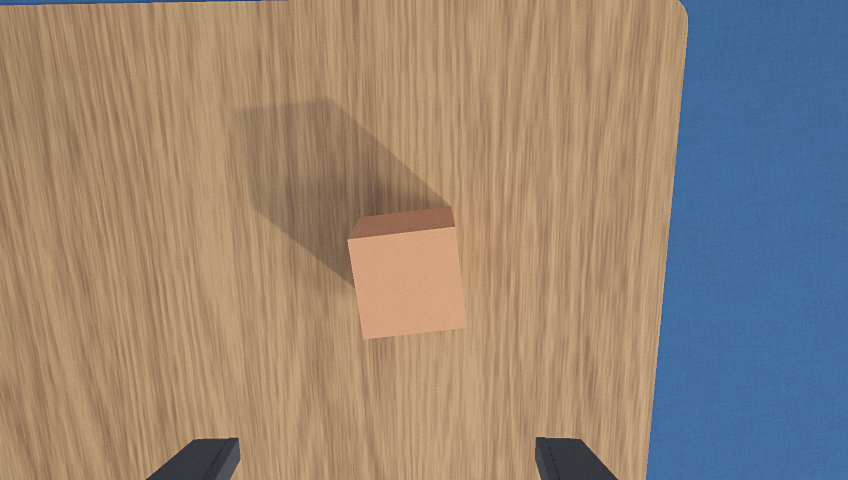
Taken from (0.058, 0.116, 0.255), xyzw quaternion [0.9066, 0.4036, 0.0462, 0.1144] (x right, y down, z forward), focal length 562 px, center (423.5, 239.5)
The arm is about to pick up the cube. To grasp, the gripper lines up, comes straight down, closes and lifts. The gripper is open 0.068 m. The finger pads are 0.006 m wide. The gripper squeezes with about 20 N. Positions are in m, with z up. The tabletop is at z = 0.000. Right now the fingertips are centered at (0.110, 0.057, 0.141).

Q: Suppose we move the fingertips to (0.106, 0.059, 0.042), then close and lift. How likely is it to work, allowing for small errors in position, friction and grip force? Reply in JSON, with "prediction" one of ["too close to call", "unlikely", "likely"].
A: {"prediction": "too close to call"}

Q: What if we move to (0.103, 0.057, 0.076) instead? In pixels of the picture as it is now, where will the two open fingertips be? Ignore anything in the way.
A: (287, 319) and (487, 318)
